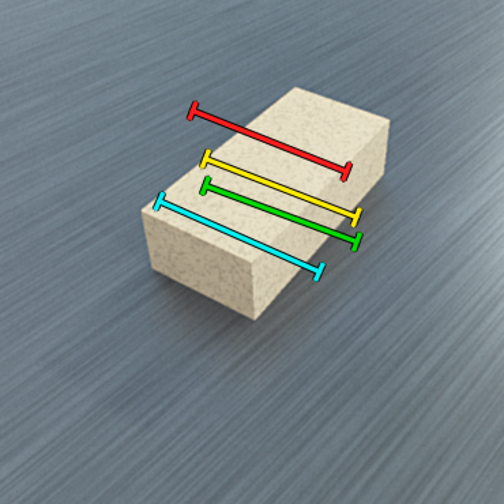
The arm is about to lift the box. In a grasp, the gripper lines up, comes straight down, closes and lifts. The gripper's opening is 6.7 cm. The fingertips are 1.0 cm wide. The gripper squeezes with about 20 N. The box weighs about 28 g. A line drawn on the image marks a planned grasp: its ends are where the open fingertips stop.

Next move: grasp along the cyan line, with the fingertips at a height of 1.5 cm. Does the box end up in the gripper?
Yes.
